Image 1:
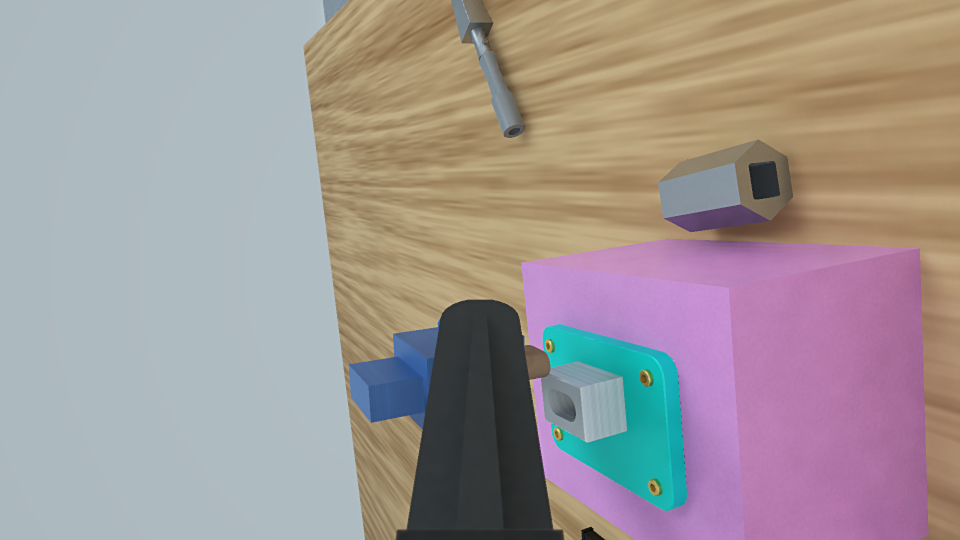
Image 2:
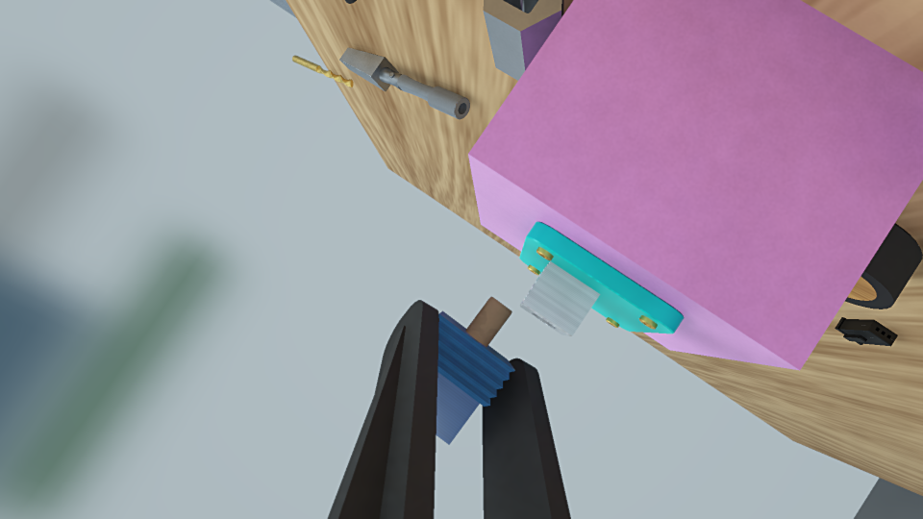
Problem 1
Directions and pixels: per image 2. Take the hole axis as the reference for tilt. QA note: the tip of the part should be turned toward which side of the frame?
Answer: Left
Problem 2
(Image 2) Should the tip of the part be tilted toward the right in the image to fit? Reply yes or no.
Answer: no
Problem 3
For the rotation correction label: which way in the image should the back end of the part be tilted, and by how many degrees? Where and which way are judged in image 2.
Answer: Right, 2.5°
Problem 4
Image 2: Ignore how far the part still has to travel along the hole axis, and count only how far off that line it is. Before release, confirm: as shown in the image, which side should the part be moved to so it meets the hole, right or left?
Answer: Right
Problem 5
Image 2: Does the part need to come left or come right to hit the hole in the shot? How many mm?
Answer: Right, 11.1 mm
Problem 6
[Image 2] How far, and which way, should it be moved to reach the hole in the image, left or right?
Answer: 11.1 mm right
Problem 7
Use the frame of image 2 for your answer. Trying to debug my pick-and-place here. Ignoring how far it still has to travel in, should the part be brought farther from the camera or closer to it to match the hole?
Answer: Closer
